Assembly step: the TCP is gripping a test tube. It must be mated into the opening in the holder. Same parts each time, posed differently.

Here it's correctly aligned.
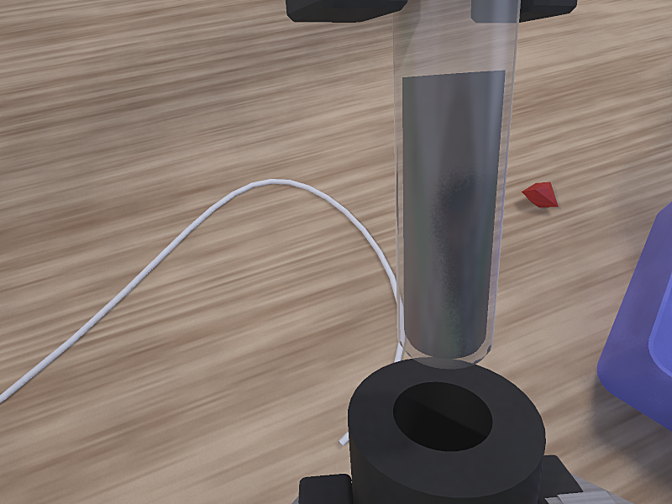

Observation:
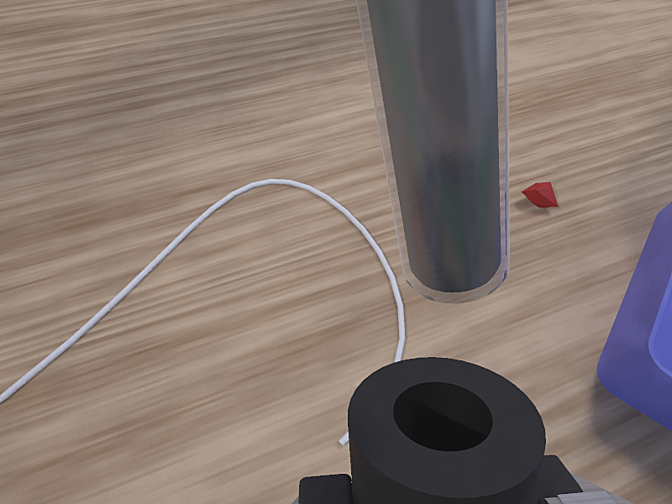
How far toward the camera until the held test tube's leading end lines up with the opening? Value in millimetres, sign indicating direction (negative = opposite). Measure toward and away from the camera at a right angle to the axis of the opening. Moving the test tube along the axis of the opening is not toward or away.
-1.1

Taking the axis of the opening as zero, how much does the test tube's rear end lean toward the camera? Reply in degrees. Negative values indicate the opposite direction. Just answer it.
+13

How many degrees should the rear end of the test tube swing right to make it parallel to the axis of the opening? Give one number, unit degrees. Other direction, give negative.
+6
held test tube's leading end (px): (455,273)

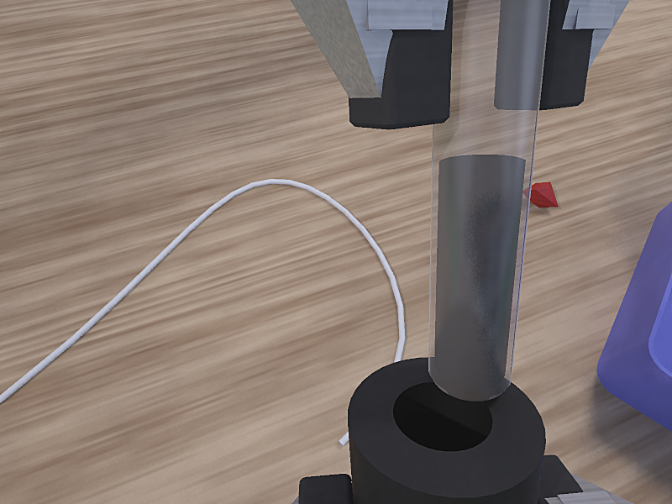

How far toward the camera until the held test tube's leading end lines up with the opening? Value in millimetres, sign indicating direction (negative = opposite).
+6.6

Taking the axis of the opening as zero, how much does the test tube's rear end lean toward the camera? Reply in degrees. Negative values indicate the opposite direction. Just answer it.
0

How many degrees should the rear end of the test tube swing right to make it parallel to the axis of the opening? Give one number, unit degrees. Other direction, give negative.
0
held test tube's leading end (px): (468,376)

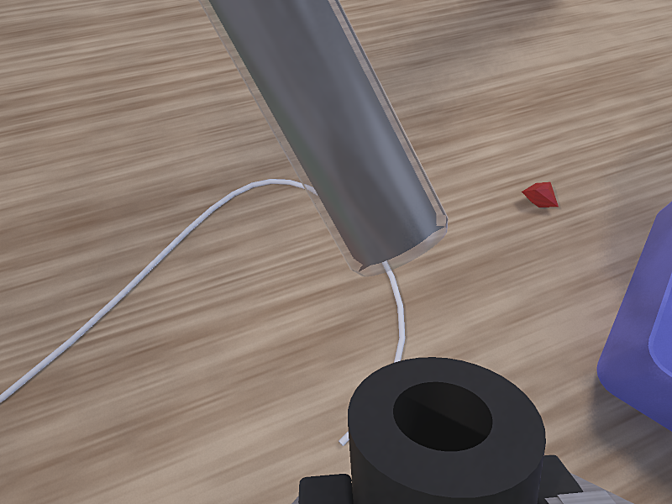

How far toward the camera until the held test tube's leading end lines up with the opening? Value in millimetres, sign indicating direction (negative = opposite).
-4.2

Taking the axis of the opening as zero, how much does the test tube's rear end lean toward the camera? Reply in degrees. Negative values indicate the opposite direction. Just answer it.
-3

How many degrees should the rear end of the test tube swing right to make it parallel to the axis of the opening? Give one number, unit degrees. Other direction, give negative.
+27
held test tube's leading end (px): (401,250)

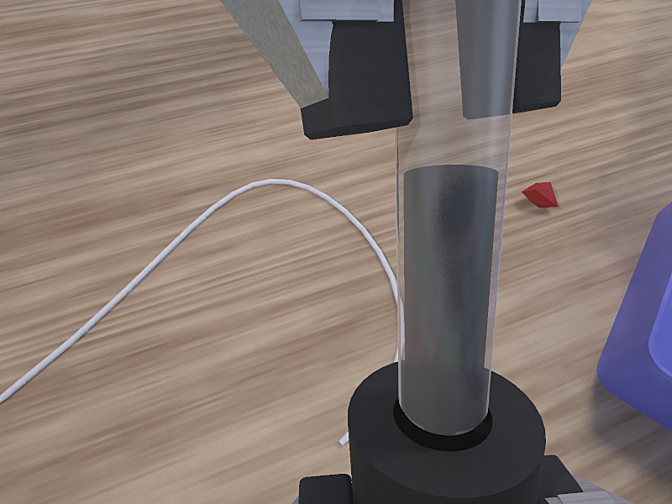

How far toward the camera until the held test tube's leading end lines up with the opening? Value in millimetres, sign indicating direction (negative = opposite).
0.0

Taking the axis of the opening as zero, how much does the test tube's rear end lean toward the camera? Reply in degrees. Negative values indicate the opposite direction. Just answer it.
0

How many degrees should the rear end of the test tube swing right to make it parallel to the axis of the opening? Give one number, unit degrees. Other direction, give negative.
0
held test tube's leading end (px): (442,405)

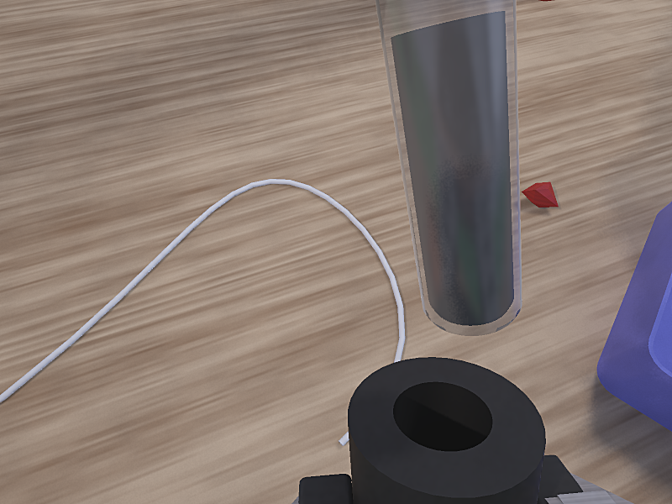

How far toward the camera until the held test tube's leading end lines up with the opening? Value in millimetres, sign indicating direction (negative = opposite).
+1.2

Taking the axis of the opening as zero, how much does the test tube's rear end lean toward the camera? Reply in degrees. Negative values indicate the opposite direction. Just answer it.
+9

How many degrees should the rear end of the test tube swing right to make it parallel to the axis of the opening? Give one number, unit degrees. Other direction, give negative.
+7
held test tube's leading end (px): (471,307)

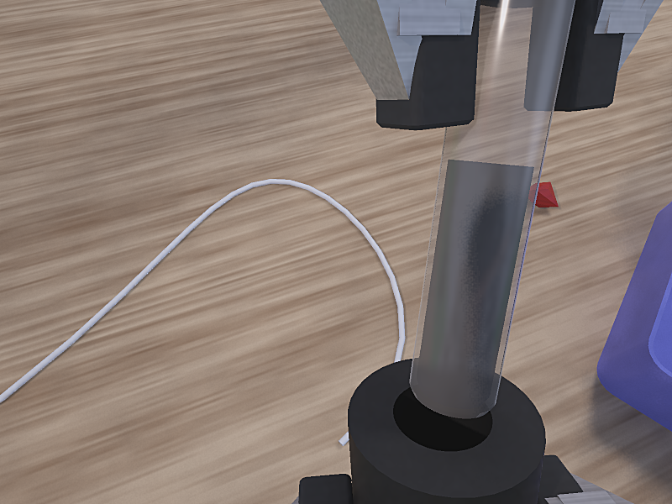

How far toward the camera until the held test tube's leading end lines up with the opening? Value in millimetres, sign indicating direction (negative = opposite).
+1.9

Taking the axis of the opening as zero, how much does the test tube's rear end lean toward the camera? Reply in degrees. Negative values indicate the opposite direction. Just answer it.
-10

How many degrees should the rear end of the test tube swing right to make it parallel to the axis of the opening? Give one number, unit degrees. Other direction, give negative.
-6
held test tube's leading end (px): (450,395)

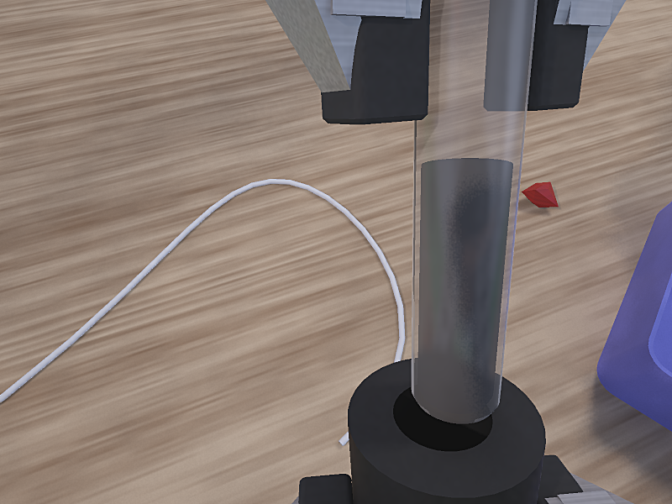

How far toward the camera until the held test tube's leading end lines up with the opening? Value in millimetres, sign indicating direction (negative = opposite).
+1.5

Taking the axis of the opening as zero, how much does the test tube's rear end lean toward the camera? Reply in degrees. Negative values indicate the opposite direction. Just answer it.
-2

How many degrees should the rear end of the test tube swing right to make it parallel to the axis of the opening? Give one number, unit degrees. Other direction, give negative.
0
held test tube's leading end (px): (454,396)
